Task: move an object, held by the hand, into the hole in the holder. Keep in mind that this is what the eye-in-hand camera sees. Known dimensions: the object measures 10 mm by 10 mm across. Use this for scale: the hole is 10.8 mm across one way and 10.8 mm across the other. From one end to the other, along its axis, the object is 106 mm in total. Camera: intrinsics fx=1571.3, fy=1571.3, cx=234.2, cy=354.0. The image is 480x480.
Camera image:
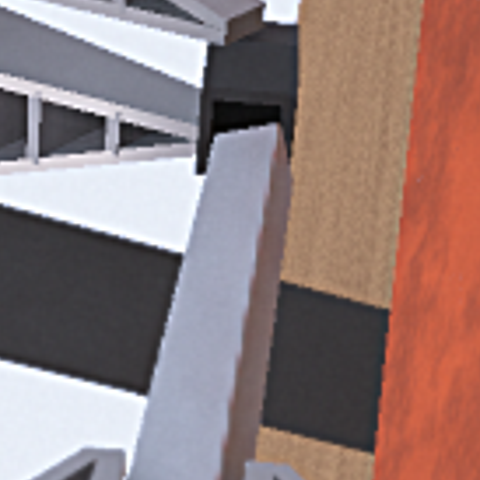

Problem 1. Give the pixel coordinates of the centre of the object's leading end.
(254, 160)
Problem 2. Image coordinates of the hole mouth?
(245, 136)
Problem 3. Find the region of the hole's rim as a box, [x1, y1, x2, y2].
[207, 99, 284, 171]
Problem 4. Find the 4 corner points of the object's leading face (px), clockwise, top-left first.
(213, 135), (280, 123), (294, 185), (228, 196)
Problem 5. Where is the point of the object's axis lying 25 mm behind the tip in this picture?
(239, 237)
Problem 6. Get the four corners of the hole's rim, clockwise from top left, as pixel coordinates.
(212, 99), (284, 106), (277, 171), (207, 165)
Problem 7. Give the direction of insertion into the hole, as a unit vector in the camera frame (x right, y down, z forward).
[0.04, -0.52, 0.85]
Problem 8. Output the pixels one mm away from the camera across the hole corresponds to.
6.1
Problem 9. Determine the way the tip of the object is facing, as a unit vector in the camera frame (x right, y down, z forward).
[0.09, -0.51, 0.85]
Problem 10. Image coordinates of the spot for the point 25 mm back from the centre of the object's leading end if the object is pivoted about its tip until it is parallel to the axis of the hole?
(248, 238)
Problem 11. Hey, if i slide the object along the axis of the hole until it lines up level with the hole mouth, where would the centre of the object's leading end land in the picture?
(256, 133)
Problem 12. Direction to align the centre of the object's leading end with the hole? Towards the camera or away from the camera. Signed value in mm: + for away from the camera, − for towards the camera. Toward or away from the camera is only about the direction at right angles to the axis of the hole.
+0.5
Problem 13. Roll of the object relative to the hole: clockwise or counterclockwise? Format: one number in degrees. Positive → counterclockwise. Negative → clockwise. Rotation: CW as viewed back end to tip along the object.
+18
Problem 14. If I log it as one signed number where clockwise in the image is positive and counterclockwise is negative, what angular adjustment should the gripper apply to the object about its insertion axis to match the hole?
18°
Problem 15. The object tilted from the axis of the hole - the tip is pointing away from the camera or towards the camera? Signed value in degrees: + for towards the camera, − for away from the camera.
0
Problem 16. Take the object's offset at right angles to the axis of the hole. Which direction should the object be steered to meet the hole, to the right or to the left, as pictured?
It should be steered to the left.
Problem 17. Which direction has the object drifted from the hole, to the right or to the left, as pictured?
It has drifted to the right.
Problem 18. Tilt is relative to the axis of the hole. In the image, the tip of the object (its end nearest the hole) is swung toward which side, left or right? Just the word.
right
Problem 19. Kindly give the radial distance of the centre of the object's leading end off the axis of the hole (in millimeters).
1.7
